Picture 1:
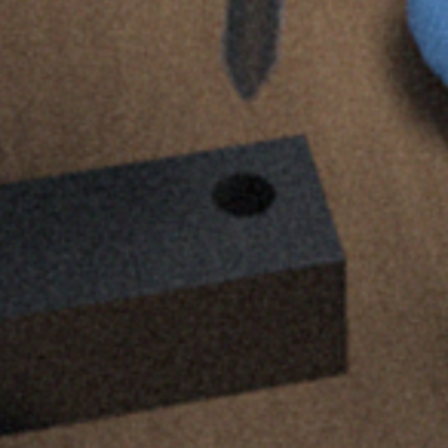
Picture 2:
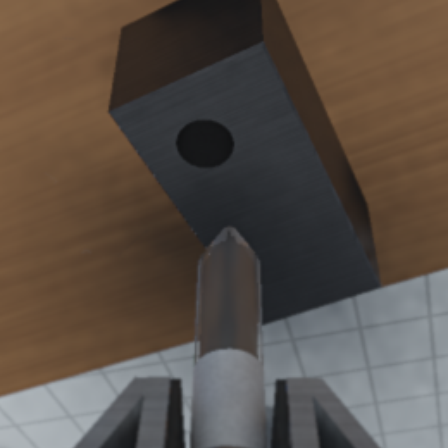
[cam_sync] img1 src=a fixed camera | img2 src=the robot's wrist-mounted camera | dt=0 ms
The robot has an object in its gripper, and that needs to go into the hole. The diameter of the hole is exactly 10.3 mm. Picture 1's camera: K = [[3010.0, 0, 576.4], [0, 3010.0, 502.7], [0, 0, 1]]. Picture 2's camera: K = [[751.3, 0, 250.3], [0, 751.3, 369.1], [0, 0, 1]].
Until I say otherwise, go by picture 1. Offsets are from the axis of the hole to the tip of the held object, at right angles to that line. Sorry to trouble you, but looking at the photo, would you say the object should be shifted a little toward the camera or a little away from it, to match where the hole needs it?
away

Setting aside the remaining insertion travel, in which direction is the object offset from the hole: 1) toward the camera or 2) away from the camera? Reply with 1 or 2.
1

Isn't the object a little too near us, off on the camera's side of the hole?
Yes

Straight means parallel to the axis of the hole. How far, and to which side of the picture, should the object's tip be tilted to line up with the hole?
5° to the right

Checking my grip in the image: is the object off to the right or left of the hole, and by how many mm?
Right, 1.2 mm

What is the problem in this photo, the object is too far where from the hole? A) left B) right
B
